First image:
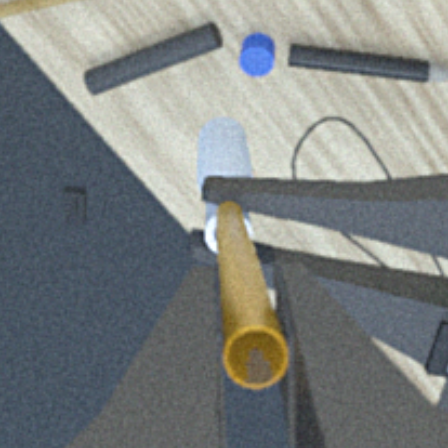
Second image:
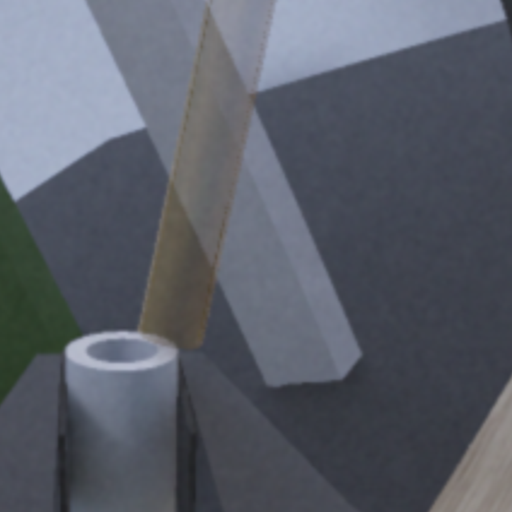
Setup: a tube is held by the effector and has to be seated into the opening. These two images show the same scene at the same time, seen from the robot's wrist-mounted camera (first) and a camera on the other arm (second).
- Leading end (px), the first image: (228, 215)
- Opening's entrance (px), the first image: (228, 233)
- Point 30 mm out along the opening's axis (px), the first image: (231, 272)
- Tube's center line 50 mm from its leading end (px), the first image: (233, 239)
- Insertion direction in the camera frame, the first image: [-0.09, -0.28, 0.95]
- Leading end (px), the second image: (169, 338)
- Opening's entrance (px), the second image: (121, 350)
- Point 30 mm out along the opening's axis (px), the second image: (121, 94)
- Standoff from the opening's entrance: 0.9 mm
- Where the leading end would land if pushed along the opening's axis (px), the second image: (169, 345)
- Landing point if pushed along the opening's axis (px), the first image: (228, 213)

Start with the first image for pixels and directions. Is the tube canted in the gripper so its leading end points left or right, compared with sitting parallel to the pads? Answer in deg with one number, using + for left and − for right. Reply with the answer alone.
0

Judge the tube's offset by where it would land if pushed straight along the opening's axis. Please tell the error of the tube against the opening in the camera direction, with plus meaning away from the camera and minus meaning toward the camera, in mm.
-5.9 mm

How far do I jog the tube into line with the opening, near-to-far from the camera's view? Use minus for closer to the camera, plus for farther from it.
+5.9 mm

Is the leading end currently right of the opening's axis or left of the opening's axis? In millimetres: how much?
Right, 0.4 mm

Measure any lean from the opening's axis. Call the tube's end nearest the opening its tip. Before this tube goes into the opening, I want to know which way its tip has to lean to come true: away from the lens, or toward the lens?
Toward the lens

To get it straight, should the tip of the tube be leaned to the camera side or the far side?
Lean it 12° to the camera side.

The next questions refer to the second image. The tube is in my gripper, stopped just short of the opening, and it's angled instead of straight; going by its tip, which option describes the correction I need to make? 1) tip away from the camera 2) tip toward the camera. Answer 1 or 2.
1

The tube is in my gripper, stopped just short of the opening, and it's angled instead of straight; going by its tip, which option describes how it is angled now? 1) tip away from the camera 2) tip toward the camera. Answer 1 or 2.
2
